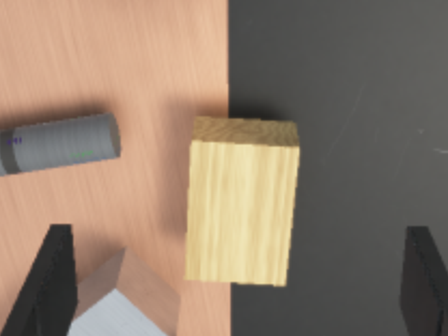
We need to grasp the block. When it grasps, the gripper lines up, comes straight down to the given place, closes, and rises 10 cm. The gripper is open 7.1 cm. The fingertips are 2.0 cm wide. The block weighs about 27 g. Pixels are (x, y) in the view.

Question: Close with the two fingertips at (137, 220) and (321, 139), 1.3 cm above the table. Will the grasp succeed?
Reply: Yes
